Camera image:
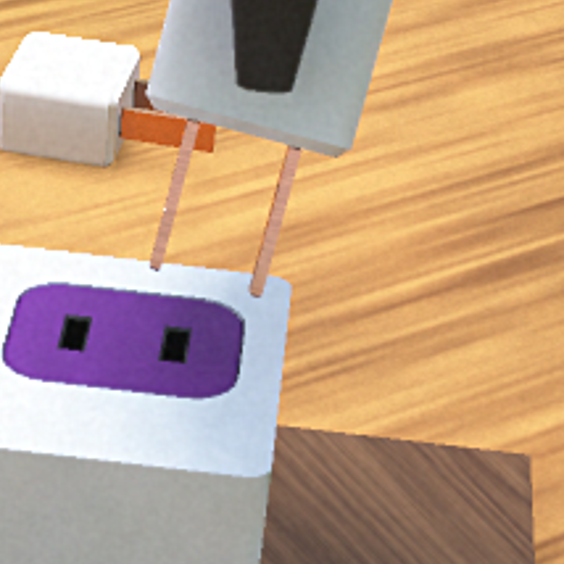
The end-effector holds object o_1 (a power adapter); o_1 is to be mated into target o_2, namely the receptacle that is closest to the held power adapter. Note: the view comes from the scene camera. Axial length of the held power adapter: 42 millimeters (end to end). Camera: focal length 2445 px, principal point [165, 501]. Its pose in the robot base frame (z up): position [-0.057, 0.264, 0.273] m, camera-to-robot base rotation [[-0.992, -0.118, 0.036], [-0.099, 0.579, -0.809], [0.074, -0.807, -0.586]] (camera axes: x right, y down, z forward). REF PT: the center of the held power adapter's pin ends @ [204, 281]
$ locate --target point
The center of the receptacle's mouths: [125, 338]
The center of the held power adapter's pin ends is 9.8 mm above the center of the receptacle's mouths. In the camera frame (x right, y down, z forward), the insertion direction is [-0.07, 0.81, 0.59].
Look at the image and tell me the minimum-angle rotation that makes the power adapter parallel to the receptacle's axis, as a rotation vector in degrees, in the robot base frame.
[-26, 9, 0]

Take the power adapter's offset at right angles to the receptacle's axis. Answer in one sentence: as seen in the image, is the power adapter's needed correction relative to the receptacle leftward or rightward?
Its needed correction is leftward.

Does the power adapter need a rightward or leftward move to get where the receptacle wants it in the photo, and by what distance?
Leftward, 9 mm

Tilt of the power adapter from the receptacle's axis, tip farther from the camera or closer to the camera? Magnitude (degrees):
closer, 25.4°

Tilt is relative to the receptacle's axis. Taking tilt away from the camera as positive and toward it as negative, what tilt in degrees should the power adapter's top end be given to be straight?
-25.4°

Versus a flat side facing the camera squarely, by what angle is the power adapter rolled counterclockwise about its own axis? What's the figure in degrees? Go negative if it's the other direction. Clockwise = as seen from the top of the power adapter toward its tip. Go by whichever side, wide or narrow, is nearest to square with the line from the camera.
+1.7

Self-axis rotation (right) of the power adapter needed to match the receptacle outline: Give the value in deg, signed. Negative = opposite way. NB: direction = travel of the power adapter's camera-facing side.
-0.7

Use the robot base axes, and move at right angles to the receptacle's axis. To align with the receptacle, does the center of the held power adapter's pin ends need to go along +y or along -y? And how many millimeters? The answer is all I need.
0 mm

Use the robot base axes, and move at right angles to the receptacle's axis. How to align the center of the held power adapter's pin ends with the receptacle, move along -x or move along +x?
+x

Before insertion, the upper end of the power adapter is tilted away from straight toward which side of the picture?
Right

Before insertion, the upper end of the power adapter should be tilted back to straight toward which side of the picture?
Left

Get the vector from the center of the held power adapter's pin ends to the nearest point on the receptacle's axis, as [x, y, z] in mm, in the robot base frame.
[9.2, -0.5, 0.0]

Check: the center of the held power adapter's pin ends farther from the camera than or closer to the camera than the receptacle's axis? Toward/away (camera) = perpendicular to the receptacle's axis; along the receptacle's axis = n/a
closer

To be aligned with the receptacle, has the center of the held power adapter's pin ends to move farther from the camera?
yes
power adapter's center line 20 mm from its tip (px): [247, 122]
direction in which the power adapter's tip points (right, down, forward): [-0.26, 0.95, 0.18]
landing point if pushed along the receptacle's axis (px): [197, 349]
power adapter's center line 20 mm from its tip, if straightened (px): [218, 136]
